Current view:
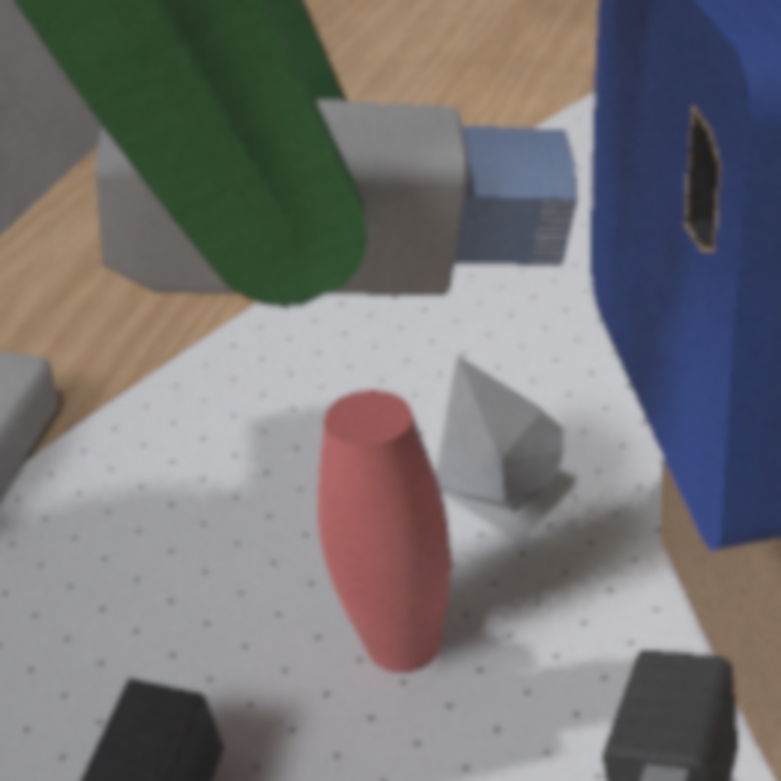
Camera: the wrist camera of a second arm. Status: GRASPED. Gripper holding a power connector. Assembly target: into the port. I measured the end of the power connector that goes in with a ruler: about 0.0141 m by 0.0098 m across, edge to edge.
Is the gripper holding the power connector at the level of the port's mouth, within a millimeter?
No
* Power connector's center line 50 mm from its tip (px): x=125, y=194
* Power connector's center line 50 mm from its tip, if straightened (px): x=130, y=244
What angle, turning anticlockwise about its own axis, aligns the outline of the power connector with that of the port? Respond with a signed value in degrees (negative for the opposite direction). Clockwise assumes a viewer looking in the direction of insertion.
12
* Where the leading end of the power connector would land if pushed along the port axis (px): x=693, y=193
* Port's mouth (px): x=702, y=186
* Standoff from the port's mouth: 16 mm
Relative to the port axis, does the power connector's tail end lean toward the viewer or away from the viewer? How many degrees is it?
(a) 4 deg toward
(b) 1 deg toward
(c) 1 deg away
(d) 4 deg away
a
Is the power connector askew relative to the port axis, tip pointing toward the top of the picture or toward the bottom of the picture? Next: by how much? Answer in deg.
Down, 6 deg
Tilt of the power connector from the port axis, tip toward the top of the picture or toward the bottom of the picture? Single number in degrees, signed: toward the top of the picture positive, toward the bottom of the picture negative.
-6
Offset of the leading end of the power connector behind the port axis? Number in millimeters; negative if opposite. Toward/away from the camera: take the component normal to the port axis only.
4
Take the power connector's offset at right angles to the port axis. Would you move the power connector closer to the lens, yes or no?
Yes
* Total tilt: 7 deg
